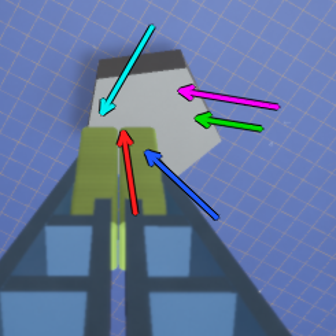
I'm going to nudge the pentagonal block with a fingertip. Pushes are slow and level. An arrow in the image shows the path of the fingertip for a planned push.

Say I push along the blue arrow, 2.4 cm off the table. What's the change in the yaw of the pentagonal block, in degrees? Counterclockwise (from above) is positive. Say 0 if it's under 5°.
-20
